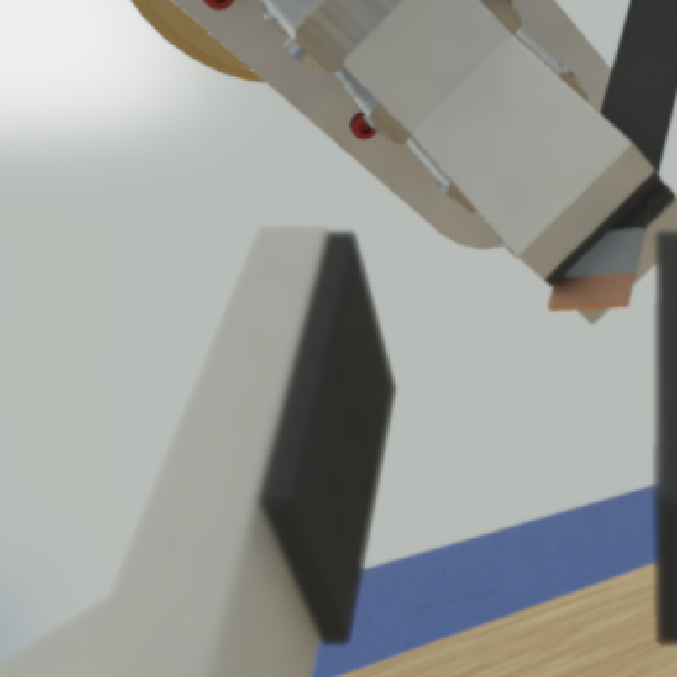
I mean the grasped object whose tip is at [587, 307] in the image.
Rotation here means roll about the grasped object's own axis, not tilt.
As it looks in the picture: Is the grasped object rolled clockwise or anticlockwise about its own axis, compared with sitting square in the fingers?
clockwise
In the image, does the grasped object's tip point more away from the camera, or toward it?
toward
